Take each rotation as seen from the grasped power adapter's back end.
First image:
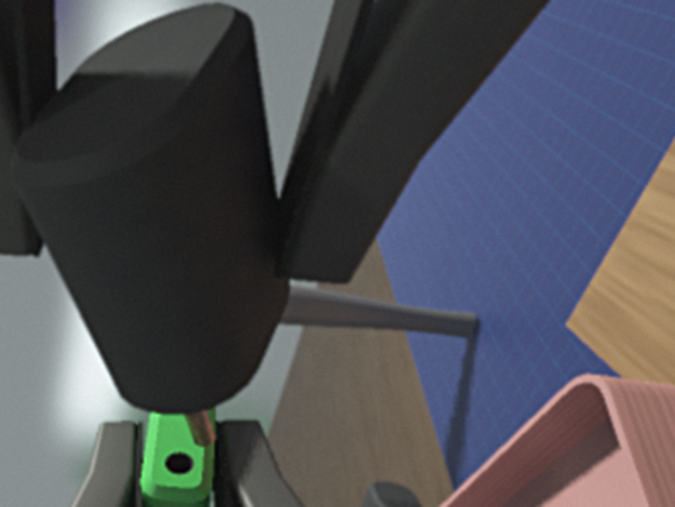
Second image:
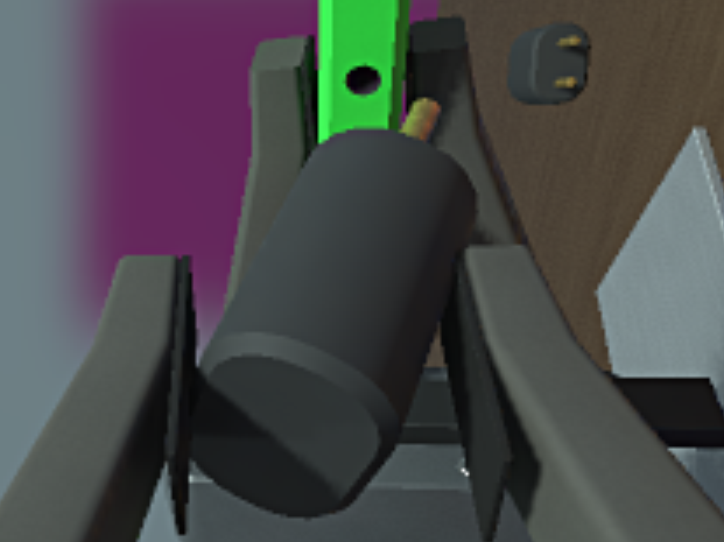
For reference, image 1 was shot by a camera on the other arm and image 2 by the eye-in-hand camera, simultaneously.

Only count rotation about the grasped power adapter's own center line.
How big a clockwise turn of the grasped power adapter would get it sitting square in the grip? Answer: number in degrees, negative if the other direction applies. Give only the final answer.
-16.9
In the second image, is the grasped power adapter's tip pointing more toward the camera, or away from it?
away
